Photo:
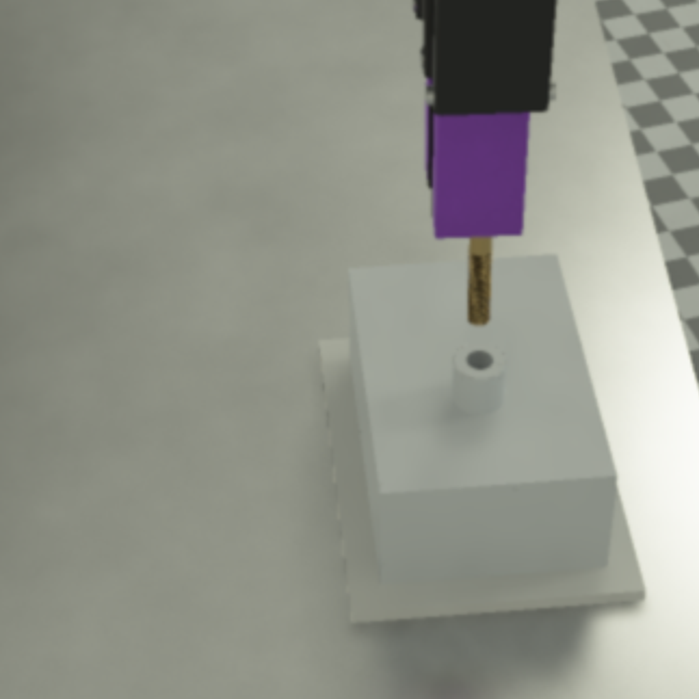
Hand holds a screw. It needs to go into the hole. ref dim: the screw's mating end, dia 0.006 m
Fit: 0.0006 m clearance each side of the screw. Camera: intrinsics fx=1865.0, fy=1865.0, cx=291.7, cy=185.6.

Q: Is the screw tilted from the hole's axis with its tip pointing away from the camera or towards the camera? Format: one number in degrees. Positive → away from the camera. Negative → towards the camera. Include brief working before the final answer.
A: Tip at [478, 319]
20 mm back along its center line: [480, 256]
If it were straight, that would be at [481, 261]
The difference has a component of 5.6 px away from the camera
At about 2.63 px/mm, that's 5.6 / 2.63 = 2.1 mm
Its back end leans asin(2.1 / 20) = 6° that way, so its tip points towards the camera
Answer: -6
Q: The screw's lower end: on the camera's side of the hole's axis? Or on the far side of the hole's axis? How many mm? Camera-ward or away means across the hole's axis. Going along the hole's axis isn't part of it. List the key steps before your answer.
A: Tip at [478, 319], hole at [479, 360]
Gap along the axis ≈ 13.4 mm
Pushed straight in, it lands at [476, 357]
Its miss has a component of 2.9 px away from the camera
Scale that way ≈ 2.68 px/mm
Offset = 2.9 / 2.68 = 1.1 mm
Answer: 1.1 mm to the far side
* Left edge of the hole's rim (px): [466, 359]
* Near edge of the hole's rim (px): [479, 369]
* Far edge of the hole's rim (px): [480, 350]
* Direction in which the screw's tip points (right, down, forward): [0.03, 0.84, 0.55]
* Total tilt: 6°
